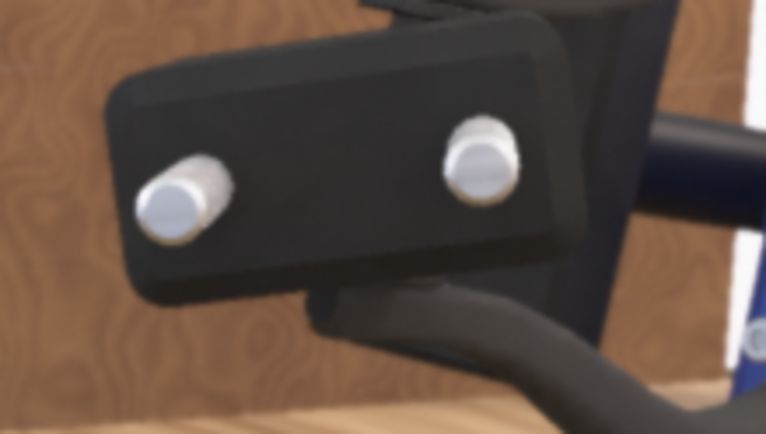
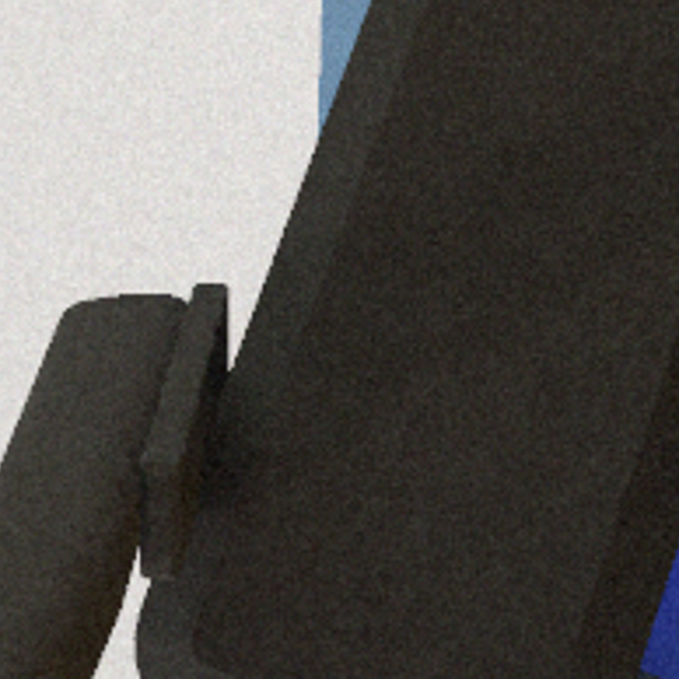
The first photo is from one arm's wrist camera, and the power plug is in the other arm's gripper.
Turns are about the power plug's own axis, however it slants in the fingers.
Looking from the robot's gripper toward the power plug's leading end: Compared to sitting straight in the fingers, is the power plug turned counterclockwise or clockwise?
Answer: clockwise
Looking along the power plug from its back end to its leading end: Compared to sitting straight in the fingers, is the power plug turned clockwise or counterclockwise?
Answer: clockwise
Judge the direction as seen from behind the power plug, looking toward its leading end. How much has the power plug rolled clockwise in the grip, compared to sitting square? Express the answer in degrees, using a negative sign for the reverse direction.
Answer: 18
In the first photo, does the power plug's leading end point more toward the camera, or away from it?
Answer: toward
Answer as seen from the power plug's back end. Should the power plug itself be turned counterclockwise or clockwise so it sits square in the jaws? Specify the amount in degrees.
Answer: counterclockwise, 18°
